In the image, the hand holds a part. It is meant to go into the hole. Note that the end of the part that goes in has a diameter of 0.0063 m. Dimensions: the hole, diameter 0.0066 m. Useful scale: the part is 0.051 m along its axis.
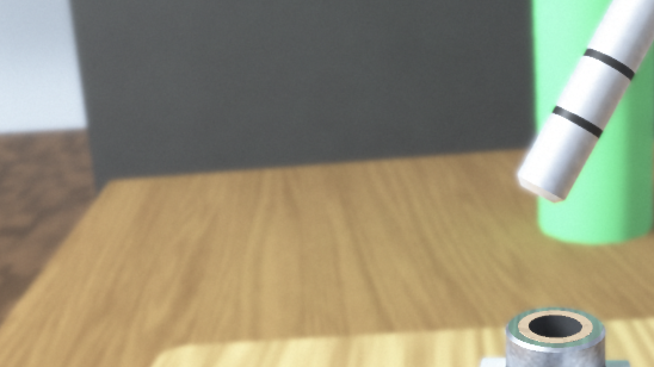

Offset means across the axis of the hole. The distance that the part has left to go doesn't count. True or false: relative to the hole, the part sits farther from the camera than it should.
False
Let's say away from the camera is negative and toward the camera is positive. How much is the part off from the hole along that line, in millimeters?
+1 mm
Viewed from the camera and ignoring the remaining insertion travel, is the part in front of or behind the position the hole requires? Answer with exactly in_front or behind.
in_front
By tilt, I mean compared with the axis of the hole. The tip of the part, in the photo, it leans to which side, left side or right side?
left
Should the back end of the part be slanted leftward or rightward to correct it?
It should be slanted leftward.
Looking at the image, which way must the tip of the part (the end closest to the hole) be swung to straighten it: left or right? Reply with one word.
right
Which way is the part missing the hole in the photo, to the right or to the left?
It's missing it to the left.
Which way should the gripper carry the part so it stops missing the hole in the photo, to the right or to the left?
It should carry it to the right.
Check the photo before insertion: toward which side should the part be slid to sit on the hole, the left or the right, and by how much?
The right, 2 mm
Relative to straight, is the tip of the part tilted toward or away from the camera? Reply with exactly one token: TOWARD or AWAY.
TOWARD
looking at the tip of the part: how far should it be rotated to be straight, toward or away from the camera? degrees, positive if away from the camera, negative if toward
+15°
